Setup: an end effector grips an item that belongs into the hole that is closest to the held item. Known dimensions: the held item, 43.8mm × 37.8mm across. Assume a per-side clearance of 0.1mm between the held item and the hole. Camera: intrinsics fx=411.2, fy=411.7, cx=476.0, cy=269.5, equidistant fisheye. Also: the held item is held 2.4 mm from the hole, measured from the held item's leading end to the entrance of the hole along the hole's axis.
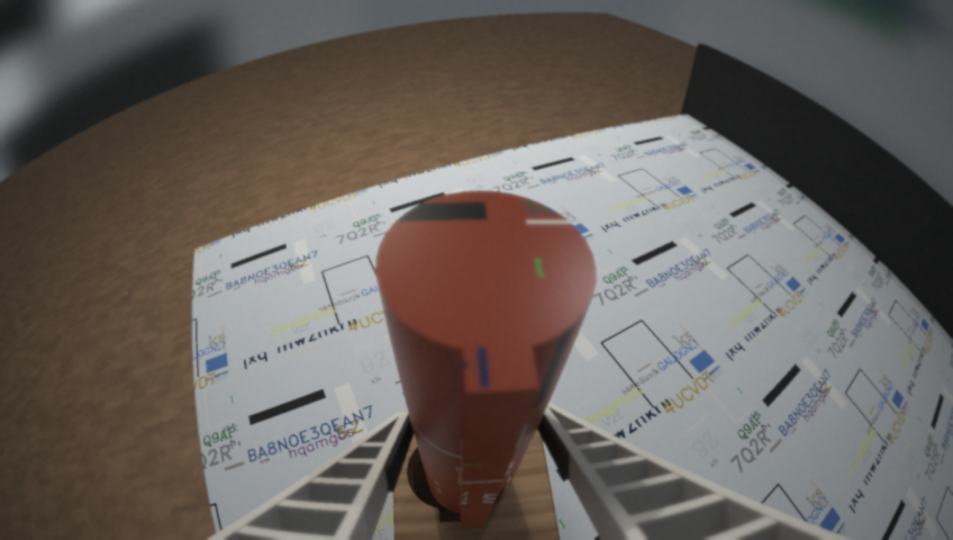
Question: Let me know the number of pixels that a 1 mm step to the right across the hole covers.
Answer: 2.1
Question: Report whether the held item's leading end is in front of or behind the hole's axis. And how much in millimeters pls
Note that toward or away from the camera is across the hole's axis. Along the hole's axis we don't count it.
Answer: 4.4 mm in front
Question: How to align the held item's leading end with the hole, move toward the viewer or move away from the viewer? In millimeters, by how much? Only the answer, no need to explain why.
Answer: 4.4 mm away
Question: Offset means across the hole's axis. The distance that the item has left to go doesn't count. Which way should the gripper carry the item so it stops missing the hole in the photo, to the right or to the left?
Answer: It should carry it to the left.
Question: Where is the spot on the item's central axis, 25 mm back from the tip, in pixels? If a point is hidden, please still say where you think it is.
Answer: (470, 461)
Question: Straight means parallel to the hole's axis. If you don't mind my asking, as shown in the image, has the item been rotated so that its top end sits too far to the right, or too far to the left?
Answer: Its top end sits 2° too far to the right.
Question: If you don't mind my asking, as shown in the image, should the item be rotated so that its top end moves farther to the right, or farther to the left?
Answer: Its top end should move 2° farther to the left.
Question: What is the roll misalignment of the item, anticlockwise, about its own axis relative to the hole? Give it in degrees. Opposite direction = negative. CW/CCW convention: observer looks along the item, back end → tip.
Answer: -2
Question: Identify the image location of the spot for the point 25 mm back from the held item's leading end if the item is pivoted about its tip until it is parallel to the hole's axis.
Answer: (468, 460)
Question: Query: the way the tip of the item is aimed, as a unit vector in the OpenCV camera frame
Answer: [-0.04, 0.68, 0.73]
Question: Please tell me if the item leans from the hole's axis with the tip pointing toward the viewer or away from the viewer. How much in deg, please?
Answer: 1° away
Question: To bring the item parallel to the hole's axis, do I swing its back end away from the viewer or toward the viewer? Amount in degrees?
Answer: 1° away
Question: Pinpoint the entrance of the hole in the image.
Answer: (446, 471)
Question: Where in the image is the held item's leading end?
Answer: (468, 476)
